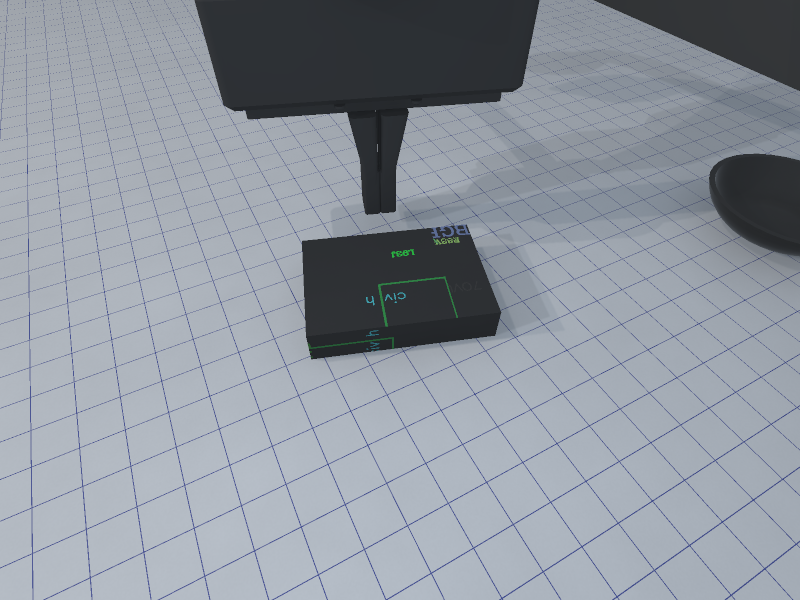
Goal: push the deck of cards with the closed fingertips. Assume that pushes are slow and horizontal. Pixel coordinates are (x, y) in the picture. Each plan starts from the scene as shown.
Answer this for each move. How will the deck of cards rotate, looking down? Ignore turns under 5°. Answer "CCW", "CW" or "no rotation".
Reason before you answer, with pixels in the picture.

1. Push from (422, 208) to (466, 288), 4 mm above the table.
Center of mass: (395, 286)
Looking along the push, its line passes 34 mm left of the center of mass.
Pushing on the left turns it clockwise.
Answer: CW

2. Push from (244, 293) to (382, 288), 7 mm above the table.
Center of mass: (395, 286)
The line of the push goes through the center of mass.
That leaves almost no lever to turn it.
Answer: no rotation

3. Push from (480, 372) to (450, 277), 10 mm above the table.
Center of mass: (395, 286)
Looking along the push, its line passes 27 mm right of the center of mass.
Pushing on the right turns it counterclockwise.
Answer: CCW

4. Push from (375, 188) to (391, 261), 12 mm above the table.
Center of mass: (395, 286)
The line of the push goes through the center of mass.
That leaves almost no lever to turn it.
Answer: no rotation

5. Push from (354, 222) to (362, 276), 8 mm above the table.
Center of mass: (395, 286)
Looking along the push, its line passes 14 mm right of the center of mass.
Pushing on the right turns it counterclockwise.
Answer: CCW

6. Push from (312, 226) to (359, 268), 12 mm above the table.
Center of mass: (395, 286)
Looking along the push, its line passes 8 mm right of the center of mass.
Pushing on the right turns it counterclockwise.
Answer: CCW
